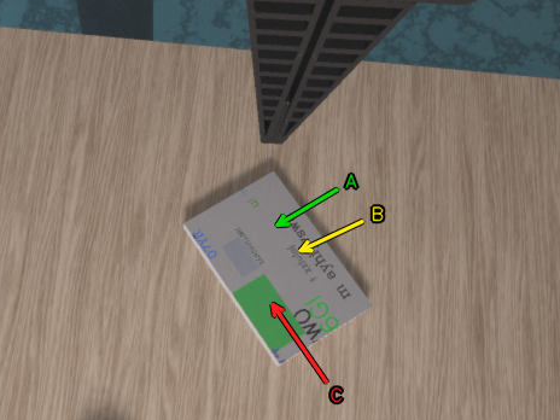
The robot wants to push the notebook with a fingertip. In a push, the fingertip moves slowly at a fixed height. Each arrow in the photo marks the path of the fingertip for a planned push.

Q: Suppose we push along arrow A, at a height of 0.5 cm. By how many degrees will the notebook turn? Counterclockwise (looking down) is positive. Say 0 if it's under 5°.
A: 16
